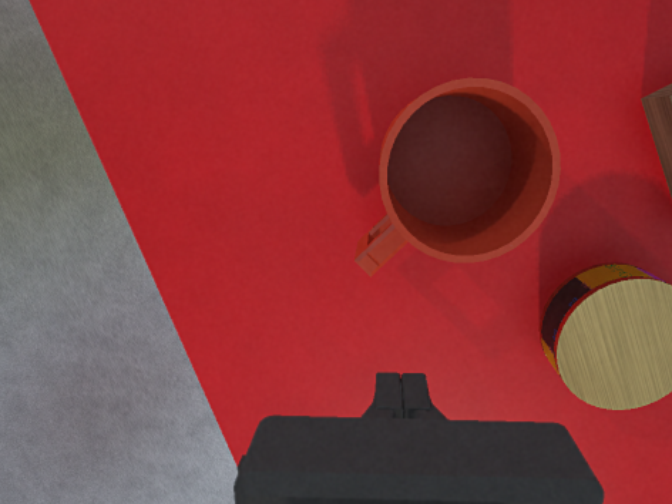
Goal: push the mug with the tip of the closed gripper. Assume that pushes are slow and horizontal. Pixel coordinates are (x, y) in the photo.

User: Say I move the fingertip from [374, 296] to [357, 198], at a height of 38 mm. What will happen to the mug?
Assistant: It slides, and turns clockwise by about 30° (seen from above).
